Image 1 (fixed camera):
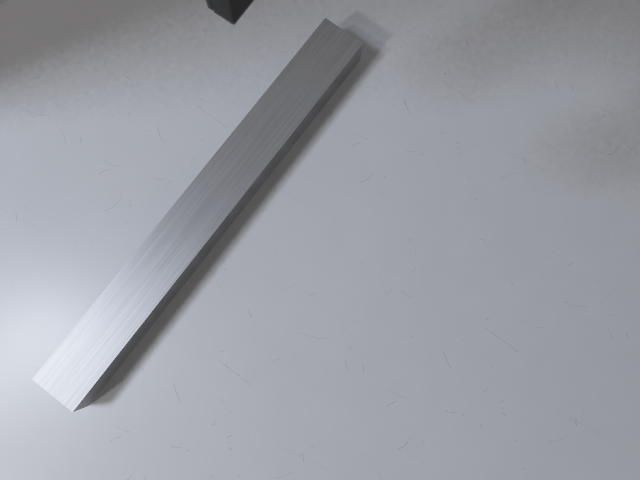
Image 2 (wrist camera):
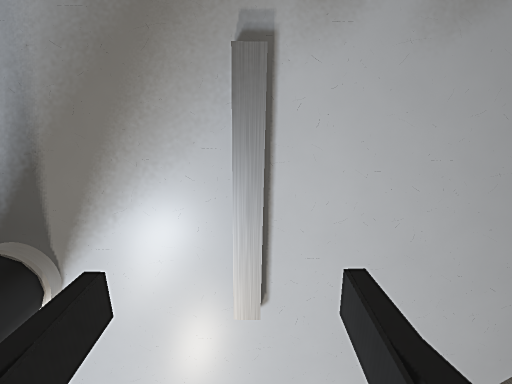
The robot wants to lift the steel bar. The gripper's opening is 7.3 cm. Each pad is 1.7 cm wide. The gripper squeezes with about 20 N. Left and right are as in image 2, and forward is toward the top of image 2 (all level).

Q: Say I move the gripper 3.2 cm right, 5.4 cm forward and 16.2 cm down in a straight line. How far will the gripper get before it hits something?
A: All the way
